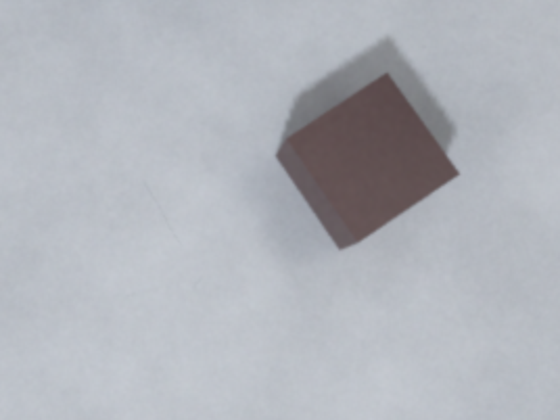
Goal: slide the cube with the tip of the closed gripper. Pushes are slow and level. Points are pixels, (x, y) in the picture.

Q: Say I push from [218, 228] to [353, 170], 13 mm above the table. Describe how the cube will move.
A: It slides along with almost no turn.
